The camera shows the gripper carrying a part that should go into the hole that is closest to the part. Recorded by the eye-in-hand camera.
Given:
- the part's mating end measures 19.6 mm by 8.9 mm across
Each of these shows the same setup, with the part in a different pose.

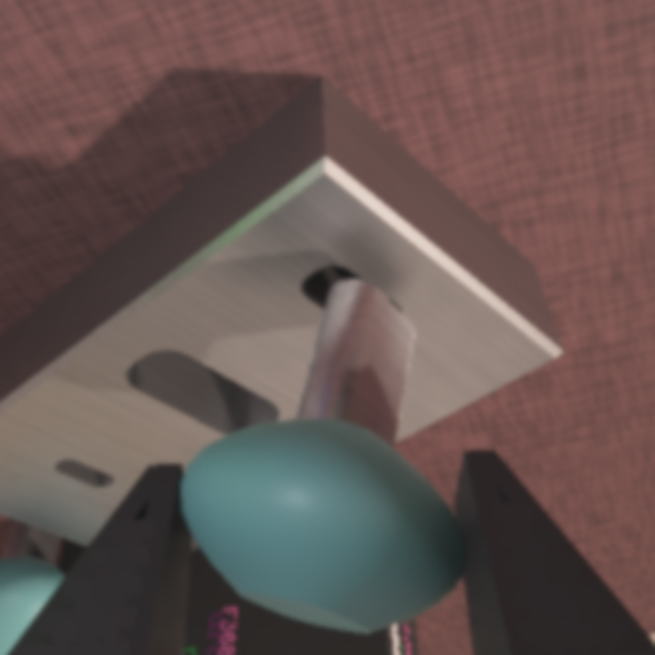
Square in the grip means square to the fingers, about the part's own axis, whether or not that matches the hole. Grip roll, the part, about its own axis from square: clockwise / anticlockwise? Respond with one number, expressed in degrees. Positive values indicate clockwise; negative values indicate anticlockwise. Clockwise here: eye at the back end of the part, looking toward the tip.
-33
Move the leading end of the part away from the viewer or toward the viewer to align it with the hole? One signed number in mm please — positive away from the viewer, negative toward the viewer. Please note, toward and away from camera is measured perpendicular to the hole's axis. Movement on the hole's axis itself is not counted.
3.8
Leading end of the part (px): (374, 308)
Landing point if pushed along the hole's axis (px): (372, 285)
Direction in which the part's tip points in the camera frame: [0.22, -0.77, 0.60]

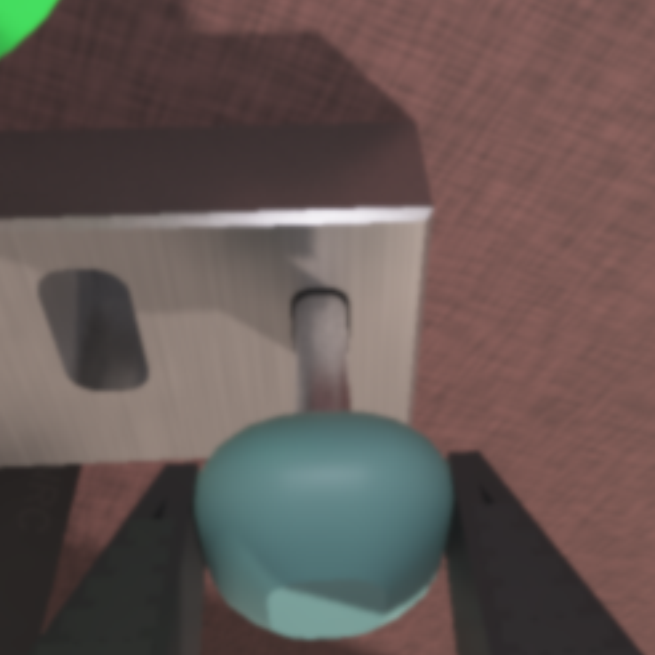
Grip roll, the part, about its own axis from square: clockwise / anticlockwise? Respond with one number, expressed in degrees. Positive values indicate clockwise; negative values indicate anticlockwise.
0
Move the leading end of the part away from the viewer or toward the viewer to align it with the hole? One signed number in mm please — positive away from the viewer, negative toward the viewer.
0.0
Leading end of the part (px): (320, 329)
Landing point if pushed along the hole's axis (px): (320, 327)
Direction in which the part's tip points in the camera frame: [-0.05, -0.62, 0.79]

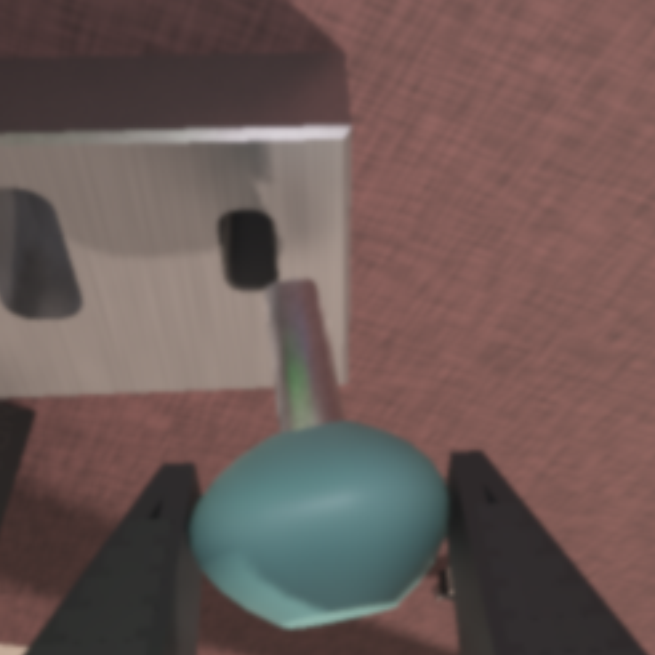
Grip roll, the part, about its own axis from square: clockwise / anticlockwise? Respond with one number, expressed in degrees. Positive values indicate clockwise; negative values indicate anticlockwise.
-8
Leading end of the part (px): (296, 302)
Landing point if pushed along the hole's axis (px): (296, 251)
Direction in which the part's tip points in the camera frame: [-0.17, -0.81, 0.56]

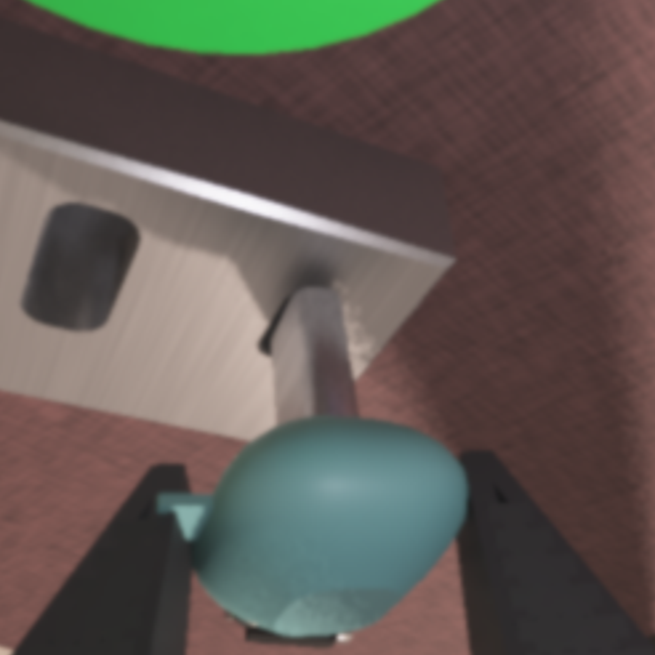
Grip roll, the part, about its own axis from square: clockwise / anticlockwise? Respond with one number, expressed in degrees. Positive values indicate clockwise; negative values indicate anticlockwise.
19
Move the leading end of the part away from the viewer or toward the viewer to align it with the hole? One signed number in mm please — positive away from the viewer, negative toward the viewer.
6.0
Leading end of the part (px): (304, 319)
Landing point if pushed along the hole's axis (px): (305, 308)
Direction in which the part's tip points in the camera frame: [-0.13, -0.68, 0.72]

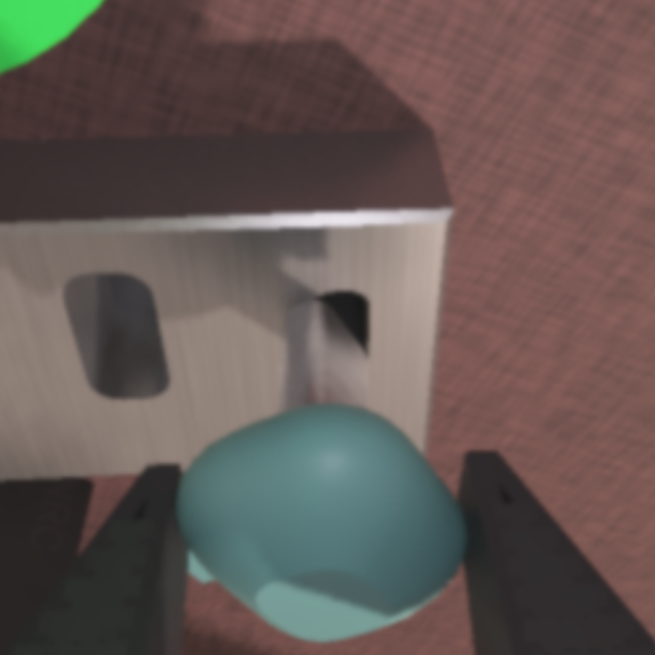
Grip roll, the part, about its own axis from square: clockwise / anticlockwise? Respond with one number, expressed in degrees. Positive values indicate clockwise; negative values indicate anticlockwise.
-28
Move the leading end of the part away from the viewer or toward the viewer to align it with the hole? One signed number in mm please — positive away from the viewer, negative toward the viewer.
-0.1
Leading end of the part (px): (326, 336)
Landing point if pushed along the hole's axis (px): (326, 333)
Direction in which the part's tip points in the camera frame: [-0.03, -0.57, 0.82]

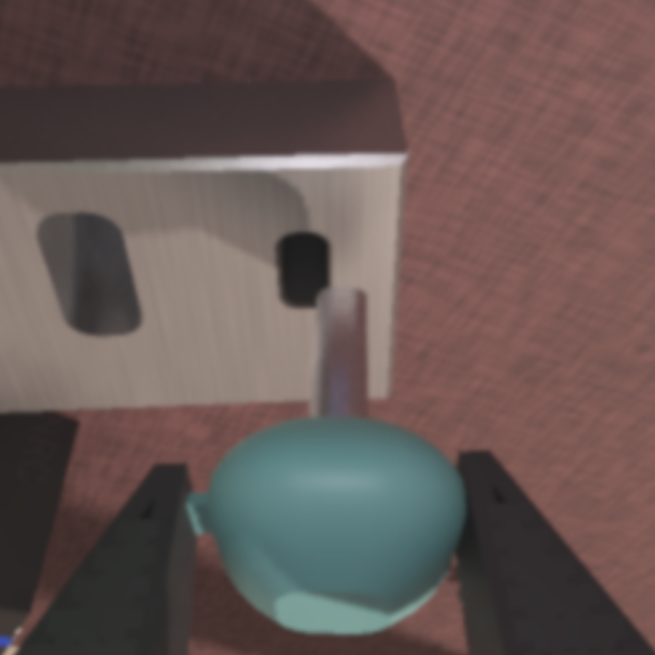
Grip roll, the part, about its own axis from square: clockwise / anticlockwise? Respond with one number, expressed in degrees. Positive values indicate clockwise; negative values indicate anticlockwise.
0
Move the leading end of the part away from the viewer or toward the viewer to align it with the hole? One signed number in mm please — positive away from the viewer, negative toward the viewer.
1.2
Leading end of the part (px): (342, 317)
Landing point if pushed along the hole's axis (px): (340, 266)
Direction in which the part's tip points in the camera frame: [0.02, -0.69, 0.72]

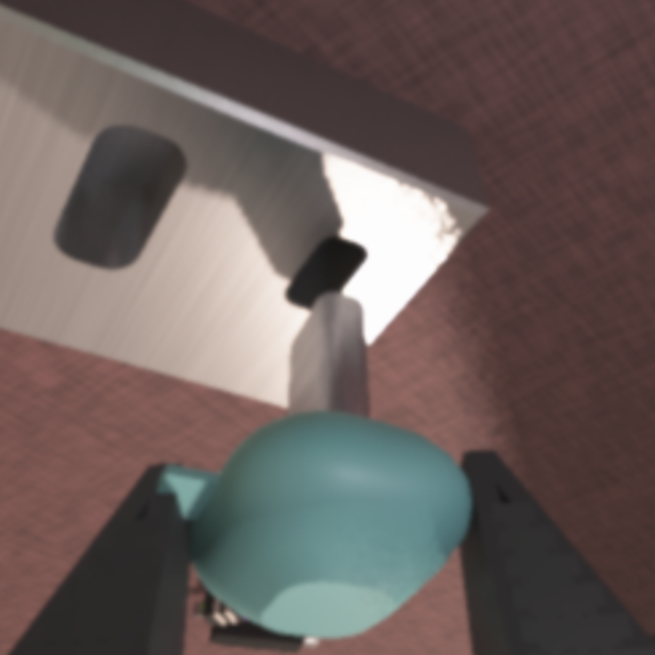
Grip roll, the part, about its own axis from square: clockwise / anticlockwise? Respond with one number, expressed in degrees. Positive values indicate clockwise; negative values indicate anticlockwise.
23
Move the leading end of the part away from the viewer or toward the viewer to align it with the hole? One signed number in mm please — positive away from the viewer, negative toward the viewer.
-2.8
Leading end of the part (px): (326, 325)
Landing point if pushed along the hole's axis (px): (325, 285)
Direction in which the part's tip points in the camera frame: [-0.02, -0.64, 0.77]

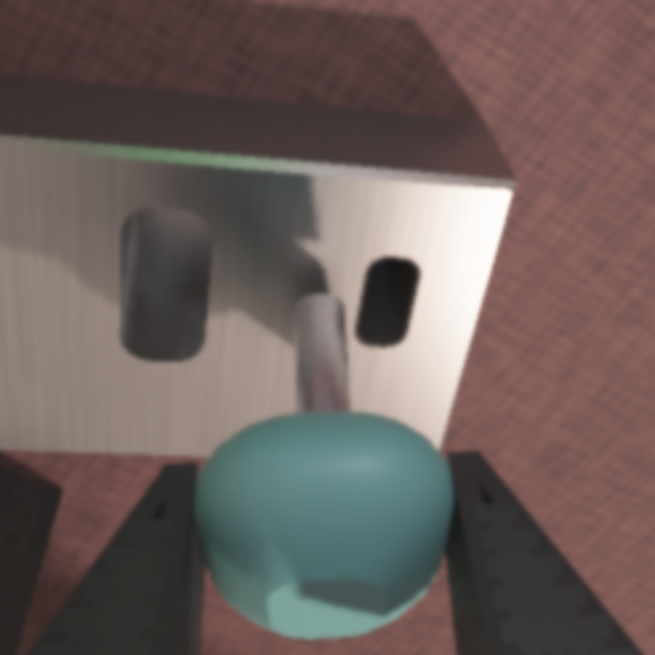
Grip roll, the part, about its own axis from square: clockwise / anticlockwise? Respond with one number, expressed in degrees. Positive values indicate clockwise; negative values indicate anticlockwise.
0
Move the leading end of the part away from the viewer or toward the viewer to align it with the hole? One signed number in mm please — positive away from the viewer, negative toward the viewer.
-1.2
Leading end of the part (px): (320, 329)
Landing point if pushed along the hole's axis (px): (319, 318)
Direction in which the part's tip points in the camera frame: [-0.05, -0.62, 0.79]
